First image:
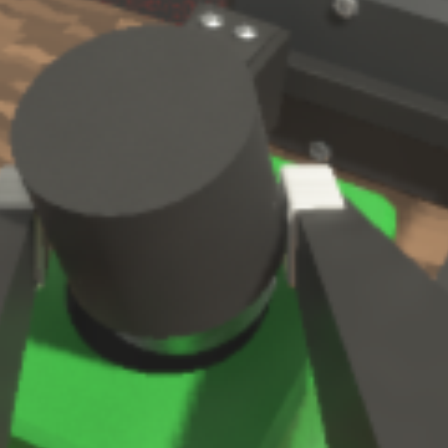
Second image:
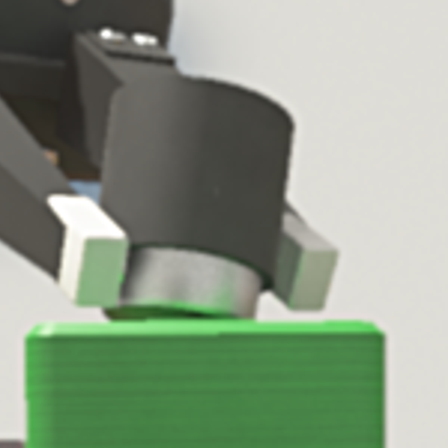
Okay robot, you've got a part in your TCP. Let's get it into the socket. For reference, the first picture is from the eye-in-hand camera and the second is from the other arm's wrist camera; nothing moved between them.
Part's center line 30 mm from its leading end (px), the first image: [138, 135]
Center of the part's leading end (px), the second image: [176, 324]
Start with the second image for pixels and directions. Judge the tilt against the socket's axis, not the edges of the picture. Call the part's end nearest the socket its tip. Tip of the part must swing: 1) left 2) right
2
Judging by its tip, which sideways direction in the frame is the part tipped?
Left
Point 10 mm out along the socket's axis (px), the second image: [194, 281]
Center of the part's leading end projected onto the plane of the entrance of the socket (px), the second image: [177, 344]
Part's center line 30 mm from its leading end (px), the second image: [200, 139]
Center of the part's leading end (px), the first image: [187, 278]
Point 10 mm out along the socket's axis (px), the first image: [165, 242]
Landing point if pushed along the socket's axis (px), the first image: [188, 292]
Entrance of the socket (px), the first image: [168, 287]
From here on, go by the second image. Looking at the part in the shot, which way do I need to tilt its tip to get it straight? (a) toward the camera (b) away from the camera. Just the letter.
b
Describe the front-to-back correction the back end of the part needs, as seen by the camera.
Leaning toward the camera
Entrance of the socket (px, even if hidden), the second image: [194, 344]
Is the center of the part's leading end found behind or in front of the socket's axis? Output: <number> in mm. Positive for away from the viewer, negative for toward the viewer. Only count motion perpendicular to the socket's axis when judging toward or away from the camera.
-0.5
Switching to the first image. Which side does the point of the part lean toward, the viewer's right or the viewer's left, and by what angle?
The viewer's right, 9°
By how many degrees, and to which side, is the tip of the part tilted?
9° to the right
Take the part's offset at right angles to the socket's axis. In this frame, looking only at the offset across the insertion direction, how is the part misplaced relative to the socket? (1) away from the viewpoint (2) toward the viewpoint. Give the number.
2
